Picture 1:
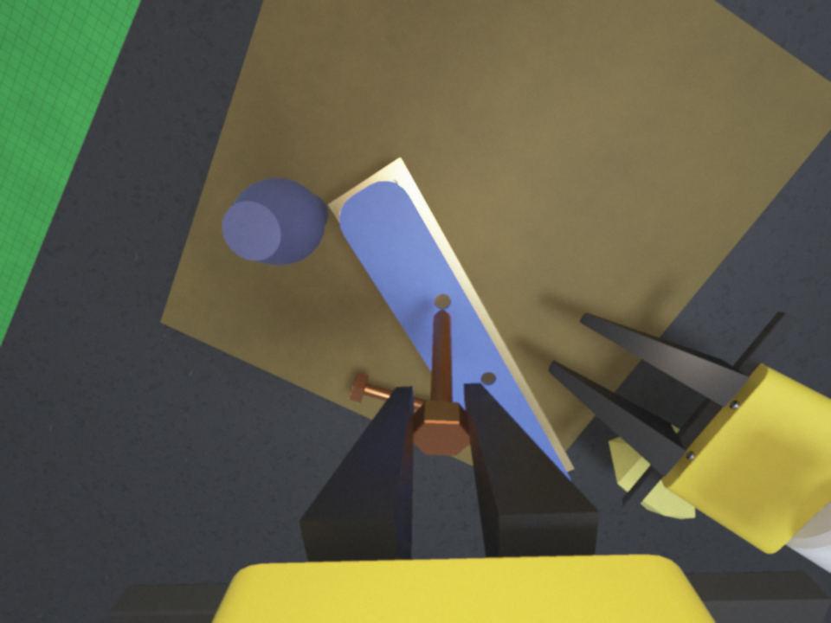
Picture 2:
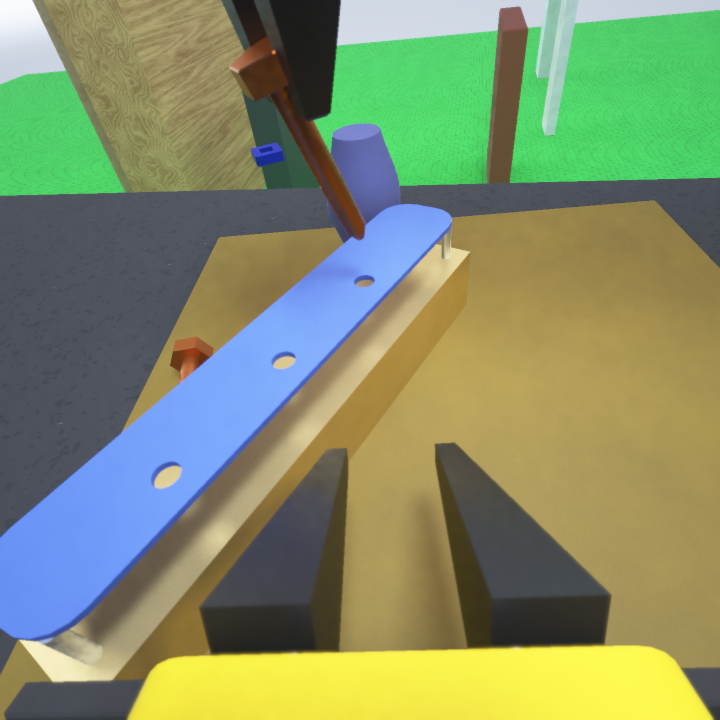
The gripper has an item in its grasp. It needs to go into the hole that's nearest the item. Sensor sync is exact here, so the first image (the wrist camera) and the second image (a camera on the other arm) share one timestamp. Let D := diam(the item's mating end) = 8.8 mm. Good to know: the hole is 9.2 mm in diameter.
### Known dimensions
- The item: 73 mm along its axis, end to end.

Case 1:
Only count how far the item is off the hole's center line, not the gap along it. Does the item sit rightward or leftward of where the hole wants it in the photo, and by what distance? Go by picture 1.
Leftward, 1 mm
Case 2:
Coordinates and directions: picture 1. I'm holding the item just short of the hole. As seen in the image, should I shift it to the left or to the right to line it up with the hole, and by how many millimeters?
To the right, 1 mm
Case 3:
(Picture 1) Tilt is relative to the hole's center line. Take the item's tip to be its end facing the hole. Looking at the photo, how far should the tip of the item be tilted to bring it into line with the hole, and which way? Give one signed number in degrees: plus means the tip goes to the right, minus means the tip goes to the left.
-5°
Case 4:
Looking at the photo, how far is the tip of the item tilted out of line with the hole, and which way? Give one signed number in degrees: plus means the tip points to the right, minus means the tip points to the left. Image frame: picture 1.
5°
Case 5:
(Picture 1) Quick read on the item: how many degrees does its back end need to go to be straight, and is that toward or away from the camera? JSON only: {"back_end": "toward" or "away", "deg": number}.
{"back_end": "toward", "deg": 18}
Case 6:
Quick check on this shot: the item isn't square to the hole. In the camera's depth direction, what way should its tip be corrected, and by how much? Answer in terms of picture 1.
Away from the camera, 18°
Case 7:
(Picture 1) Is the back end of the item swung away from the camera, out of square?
Yes
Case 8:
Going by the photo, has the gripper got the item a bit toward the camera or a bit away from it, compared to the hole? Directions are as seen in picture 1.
A bit toward the camera, 1 mm.
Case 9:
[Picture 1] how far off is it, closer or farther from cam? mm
closer, 1 mm
